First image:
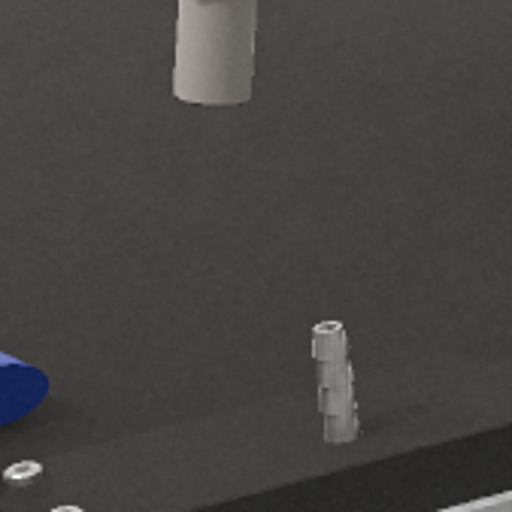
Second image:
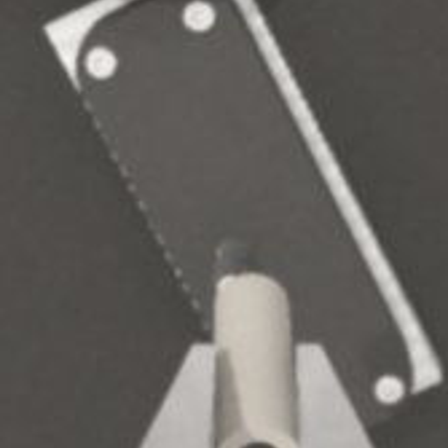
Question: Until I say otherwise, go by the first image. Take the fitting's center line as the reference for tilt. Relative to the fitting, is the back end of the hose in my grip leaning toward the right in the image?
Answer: Yes

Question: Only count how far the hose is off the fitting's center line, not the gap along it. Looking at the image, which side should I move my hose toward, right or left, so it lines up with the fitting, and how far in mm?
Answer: Right, 10.4 mm

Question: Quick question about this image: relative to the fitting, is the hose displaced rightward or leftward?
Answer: It's displaced leftward.

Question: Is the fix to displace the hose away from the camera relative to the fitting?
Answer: No
